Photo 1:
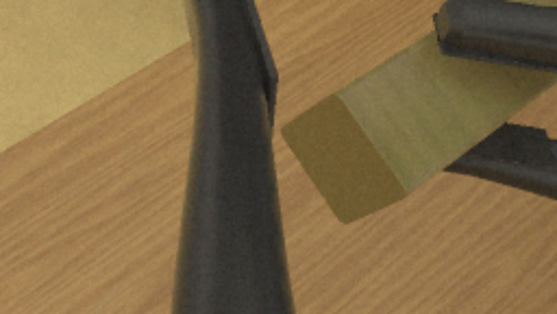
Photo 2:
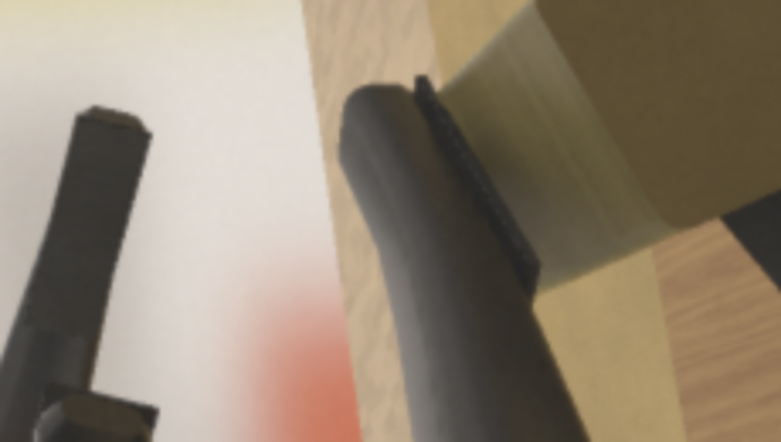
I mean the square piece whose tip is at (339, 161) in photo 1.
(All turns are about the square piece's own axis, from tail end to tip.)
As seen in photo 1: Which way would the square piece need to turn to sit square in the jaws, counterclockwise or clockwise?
counterclockwise
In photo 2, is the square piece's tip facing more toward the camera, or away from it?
away
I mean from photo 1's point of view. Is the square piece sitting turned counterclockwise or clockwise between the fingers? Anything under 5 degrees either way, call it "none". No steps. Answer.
clockwise
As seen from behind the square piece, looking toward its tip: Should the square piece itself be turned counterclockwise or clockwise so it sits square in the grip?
clockwise
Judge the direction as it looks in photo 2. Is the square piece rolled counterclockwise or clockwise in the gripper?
counterclockwise
